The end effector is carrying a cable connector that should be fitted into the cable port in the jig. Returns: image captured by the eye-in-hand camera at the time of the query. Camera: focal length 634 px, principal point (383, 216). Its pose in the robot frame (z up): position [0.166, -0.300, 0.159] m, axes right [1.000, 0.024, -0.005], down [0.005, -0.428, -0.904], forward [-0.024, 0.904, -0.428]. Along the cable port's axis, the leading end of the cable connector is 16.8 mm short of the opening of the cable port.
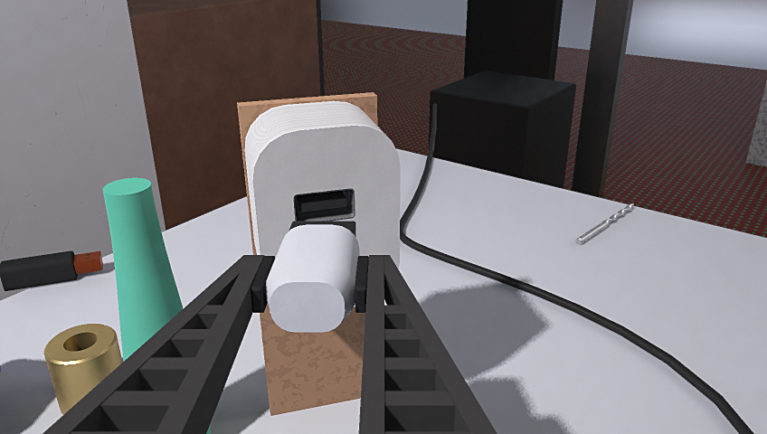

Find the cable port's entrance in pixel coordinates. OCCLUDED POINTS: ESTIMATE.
(324, 206)

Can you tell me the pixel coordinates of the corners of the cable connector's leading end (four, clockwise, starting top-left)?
(291, 220), (355, 220), (356, 250), (293, 250)

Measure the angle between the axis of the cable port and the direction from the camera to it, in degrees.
26°

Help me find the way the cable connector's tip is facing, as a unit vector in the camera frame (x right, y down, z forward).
[0.00, -0.34, 0.94]

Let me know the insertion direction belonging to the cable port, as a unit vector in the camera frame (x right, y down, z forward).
[-0.27, -0.41, 0.87]

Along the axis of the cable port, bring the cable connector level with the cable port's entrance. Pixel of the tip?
(312, 208)

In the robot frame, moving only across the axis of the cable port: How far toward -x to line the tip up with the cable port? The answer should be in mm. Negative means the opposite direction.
-3.2

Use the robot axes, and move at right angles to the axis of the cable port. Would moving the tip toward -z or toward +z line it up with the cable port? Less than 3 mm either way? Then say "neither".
neither

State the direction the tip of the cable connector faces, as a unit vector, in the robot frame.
[-0.02, 1.00, -0.09]

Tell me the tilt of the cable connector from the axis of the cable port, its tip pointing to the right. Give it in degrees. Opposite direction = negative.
13

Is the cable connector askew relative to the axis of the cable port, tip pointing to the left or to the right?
right

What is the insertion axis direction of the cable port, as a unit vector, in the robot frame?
[-0.30, 0.96, 0.00]

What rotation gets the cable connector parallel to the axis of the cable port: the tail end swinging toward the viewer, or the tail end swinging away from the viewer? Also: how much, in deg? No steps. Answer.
away, 11°

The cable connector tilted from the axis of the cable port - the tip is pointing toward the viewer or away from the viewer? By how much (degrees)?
away, 11°

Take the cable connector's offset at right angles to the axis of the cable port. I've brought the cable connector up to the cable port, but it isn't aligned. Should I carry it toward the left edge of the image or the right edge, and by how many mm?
The right edge, 3.2 mm

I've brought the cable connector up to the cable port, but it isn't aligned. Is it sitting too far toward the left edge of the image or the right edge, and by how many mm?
The left edge, 3.2 mm
